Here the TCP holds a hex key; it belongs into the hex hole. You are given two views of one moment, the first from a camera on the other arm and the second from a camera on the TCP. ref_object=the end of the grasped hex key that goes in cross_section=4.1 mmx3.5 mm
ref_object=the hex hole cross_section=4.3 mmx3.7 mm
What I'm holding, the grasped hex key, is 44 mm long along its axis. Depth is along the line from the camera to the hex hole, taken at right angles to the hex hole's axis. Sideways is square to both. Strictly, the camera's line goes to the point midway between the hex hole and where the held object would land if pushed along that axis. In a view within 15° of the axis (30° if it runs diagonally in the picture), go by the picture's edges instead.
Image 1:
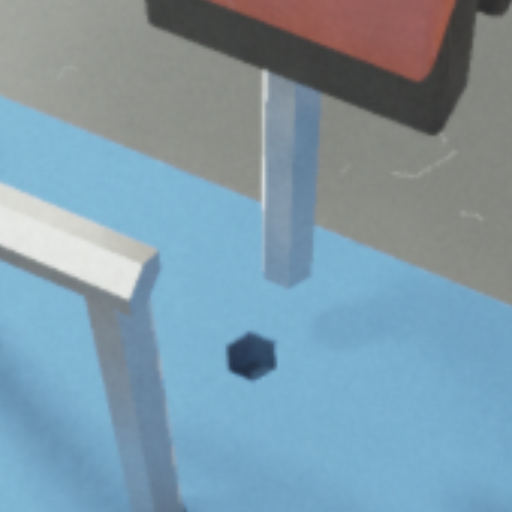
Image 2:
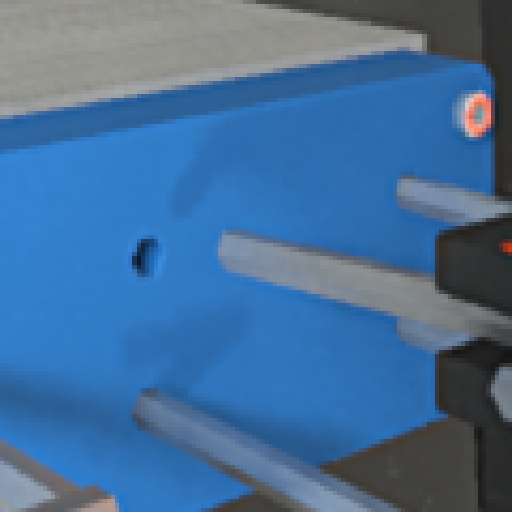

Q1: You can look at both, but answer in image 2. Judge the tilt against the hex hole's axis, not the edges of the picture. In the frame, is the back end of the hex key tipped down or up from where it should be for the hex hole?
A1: up

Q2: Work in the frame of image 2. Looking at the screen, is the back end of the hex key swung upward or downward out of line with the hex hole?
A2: upward

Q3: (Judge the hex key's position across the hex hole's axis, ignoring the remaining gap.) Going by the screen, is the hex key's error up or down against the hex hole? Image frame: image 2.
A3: The error is up on the screen.

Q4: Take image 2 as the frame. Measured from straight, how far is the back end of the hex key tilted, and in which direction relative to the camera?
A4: 3°, toward the camera
